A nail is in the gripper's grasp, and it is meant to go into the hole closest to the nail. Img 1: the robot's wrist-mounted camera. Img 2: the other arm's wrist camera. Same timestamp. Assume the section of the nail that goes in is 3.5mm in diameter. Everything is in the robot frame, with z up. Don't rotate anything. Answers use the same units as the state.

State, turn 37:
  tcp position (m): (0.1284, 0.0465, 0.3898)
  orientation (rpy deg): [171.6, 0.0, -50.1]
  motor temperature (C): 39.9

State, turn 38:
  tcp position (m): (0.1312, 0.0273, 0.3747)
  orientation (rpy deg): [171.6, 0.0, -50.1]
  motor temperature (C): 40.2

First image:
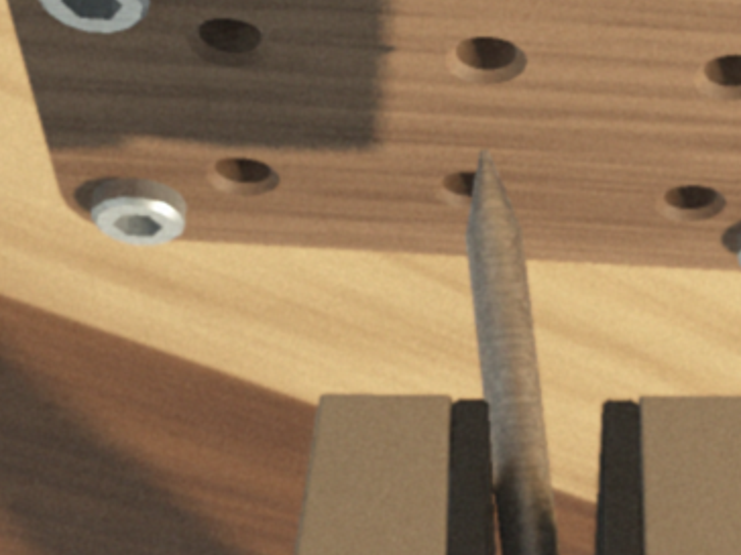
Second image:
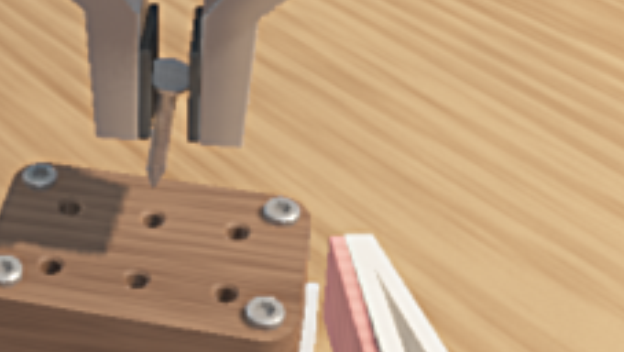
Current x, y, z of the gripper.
(0.1312, 0.0273, 0.3747)
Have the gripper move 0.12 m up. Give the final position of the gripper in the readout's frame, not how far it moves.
(0.1312, 0.0273, 0.4947)
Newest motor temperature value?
40.2 C
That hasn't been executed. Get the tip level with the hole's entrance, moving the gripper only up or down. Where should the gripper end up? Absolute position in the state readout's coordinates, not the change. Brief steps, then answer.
Now at (0.1312, 0.0273, 0.3747)
Move by (0.0000, 0.0000, -0.0069)
x: 0.1312 + 0.0000 = 0.1312
y: 0.0273 + 0.0000 = 0.0273
z: 0.3747 - 0.0069 = 0.3678
Answer: (0.1312, 0.0273, 0.3678)
